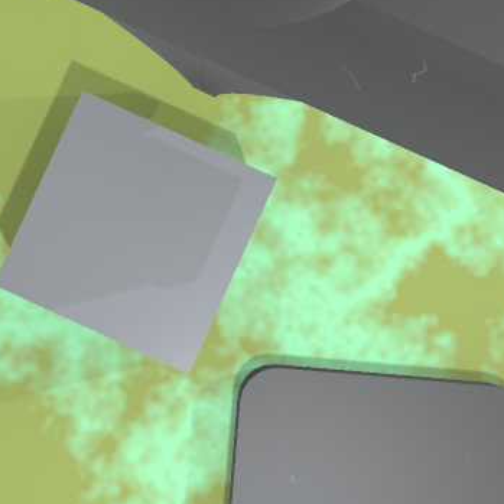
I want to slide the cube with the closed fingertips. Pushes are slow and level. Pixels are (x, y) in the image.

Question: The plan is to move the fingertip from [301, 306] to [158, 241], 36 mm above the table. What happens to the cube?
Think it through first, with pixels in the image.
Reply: In the image, it goes mostly left.
The center of mass is at [139, 235].
The push's line passes through the center of mass.
Pushing left, through the center of mass, slides it with almost no turn.
Answer: It slides along with almost no turn.
